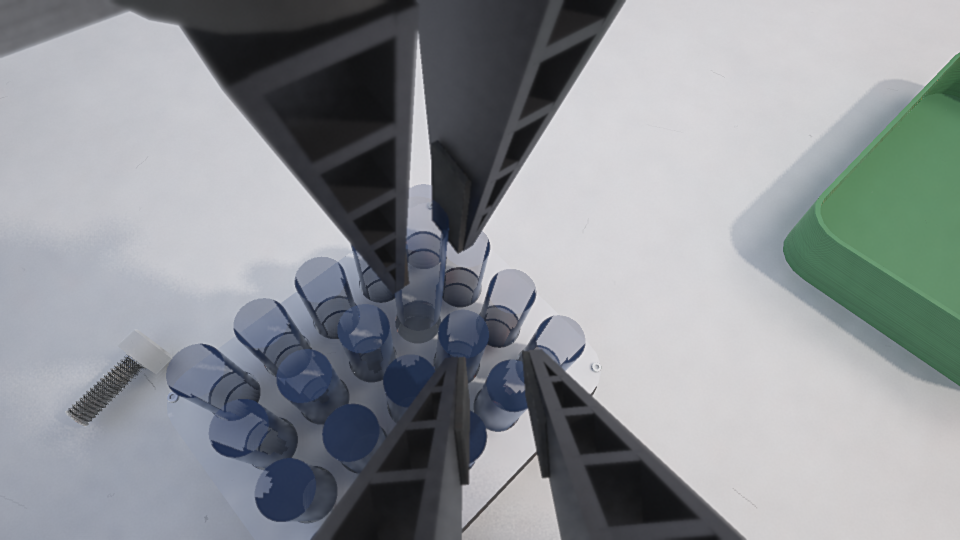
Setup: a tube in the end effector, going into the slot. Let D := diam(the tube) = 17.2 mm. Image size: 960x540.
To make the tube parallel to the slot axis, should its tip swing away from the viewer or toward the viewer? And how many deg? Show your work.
If it were straight, the tube would be seen about 20° from end-on
It's seen about 20° from end-on
Its tail end leans 20 - 20 = 0°
Answer: 0 degrees
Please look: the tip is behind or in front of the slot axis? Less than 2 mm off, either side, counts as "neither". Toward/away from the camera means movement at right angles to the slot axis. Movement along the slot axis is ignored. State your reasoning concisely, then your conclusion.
Tip at (418, 310), slot at (418, 321)
Gap along the axis ≈ 11.1 mm
Pushed straight in, it lands at (419, 320)
Its miss has a component of 1.3 px away from the viewer
Scale that way ≈ 2.3 px/mm
Offset = 1.3 / 2.3 = 0.6 mm
Answer: neither
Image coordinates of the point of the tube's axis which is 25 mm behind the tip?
(418, 286)
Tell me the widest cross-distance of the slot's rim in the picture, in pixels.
46
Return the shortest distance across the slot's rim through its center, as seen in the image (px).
43
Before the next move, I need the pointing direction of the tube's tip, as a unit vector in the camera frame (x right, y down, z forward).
[-0.09, 0.42, 0.90]
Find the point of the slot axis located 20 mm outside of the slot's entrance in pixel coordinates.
(417, 304)
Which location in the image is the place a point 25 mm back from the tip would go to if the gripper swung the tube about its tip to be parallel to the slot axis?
(418, 286)
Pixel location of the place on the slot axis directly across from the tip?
(418, 312)
